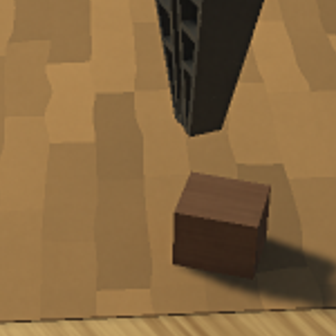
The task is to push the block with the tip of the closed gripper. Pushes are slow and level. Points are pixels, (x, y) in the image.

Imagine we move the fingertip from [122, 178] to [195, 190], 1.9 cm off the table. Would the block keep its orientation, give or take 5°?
No.

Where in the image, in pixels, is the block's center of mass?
[221, 224]

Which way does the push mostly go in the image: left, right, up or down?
right
